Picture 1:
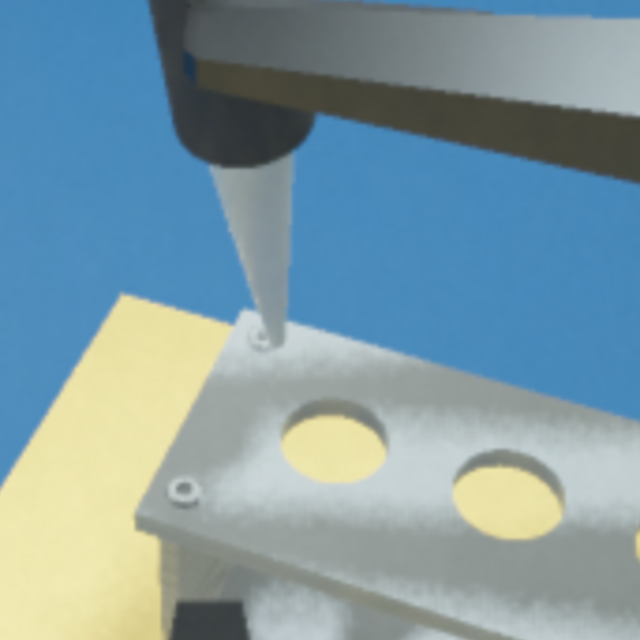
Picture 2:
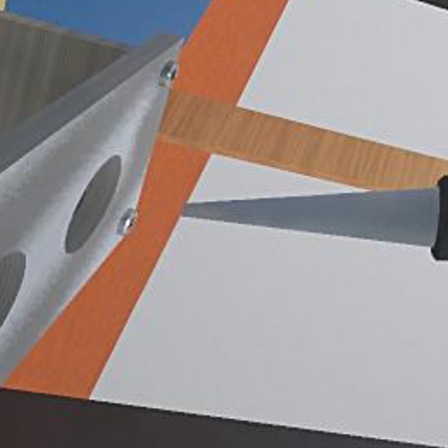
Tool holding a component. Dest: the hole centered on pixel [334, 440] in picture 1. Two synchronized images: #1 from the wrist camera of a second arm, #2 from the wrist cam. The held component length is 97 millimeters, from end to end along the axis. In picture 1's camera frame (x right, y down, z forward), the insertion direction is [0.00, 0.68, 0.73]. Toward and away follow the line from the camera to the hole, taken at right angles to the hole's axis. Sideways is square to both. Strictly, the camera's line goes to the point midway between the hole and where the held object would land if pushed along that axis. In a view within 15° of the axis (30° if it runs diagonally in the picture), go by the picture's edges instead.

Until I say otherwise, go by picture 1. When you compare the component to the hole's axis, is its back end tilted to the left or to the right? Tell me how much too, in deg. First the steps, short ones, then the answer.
Tip at (277, 341)
30 mm back along its center line: (258, 210)
If it were straight, that would be at (285, 183)
The difference has a component of 24.0 px to the left
At about 7.74 px/mm, that's 24.0 / 7.74 = 3.1 mm
Its back end leans asin(3.1 / 30) = 6° that way, so its tip points to the right
Answer: 6 degrees left
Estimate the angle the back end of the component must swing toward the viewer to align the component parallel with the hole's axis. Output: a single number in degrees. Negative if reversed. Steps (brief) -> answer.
If it were straight, the component would be seen about 43° from end-on
It's seen about 34° from end-on
Its back end leans 43 - 34 = 9° toward the viewer, so its tip points away from the viewer
Answer: -9
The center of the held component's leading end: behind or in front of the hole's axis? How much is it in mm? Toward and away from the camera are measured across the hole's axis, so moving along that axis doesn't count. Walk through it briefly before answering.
Picture 1: tip at (277, 341), hole at (334, 440)
Picture 2: tip at (182, 209), hole at (95, 203)
Let g be the gap along the axis, d the offset away from picture 1's camera, and s the offset to the right in picture 1
s ≈ -9.3 mm
In picture 1 it looks 13.4 mm out along the axis: 0.64 g + 0.77 d + 0.03 s = 13.4
In picture 2 it looks 13.6 mm out along the axis: 0.97 g + 0.21 d - 0.16 s = 13.6
Solving: g = 10.5 mm, d = 9.0 mm
Answer: 9.0 mm behind
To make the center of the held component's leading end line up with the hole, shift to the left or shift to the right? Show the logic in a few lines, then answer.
Tip at (277, 341), hole at (334, 440)
Gap along the axis ≈ 10.6 mm
Pushed straight in, it lands at (274, 389)
Its miss has a component of 63.0 px to the left
Scale that way ≈ 6.77 px/mm
Offset = 63.0 / 6.77 = 9.3 mm
Answer: Right
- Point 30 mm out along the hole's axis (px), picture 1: (348, 294)
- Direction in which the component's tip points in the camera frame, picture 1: [0.12, 0.55, 0.83]
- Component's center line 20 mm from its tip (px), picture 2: (296, 213)
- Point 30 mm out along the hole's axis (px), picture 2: (282, 242)
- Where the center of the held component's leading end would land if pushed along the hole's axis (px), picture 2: (121, 196)
